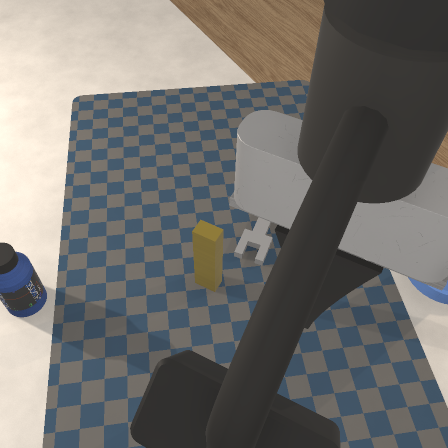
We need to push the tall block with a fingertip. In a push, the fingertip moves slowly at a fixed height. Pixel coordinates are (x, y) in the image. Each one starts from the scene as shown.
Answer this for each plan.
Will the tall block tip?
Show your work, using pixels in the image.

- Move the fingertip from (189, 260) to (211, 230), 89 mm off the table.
Center of mass: (208, 258)
The push is 89 mm up, and the edge of the base is 8 mm past the center of mass.
Tipping takes table friction over about 0.1, and most tables have more.
Answer: Yes

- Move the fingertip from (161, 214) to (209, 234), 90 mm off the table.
Center of mass: (208, 258)
The push is 90 mm up, and the edge of the base is 13 mm past the center of mass.
Tipping takes table friction over about 0.1, and most tables have more.
Answer: Yes
